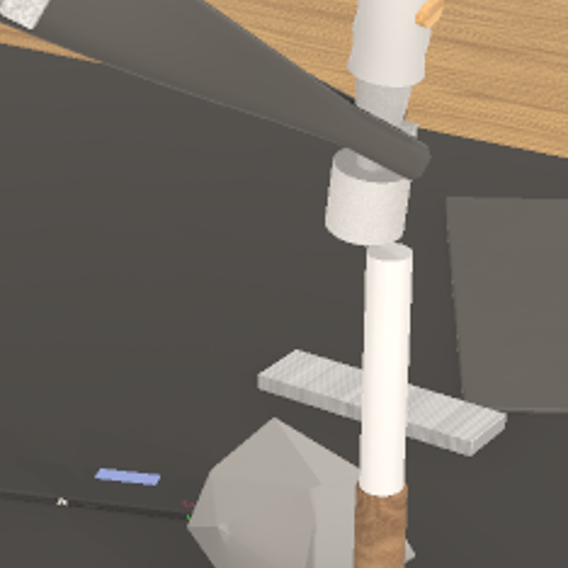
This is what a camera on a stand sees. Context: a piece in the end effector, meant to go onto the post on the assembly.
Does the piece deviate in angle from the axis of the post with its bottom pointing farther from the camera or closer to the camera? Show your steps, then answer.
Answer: Bottom at (364, 227)
30 mm back along its center line: (384, 82)
If it were straight, that would be at (368, 75)
The difference has a component of 5.1 px closer to the camera
At about 1.84 px/mm, that's 5.1 / 1.84 = 2.8 mm
Its back end leans asin(2.8 / 30) = 5° that way, so its bottom points farther from the camera
Final answer: Farther
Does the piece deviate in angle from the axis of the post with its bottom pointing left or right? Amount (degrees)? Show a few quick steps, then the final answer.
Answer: Bottom at (364, 227)
30 mm back along its center line: (384, 82)
If it were straight, that would be at (368, 75)
The difference has a component of 16.2 px right
At about 5.53 px/mm, that's 16.2 / 5.53 = 2.9 mm
Its back end leans asin(2.9 / 30) = 6° that way, so its bottom points left
Final answer: 6° left
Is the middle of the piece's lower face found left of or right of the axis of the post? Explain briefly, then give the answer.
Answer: Bottom at (364, 227), post at (389, 251)
Gap along the axis ≈ 6.0 mm
Pushed straight on, it lands at (363, 256)
Its miss has a component of 26.2 px left
Scale that way ≈ 5.3 px/mm
Offset = 26.2 / 5.3 = 4.9 mm
Final answer: Left
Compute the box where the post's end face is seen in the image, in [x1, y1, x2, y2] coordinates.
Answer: [366, 242, 412, 261]
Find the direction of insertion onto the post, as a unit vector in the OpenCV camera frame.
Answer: [-0.03, 0.91, 0.42]
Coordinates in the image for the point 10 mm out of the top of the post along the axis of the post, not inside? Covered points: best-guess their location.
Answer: (391, 203)
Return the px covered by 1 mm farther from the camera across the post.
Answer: 2.1
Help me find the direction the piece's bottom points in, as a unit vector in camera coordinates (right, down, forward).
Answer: [-0.13, 0.86, 0.50]
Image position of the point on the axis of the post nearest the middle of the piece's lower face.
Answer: (390, 222)
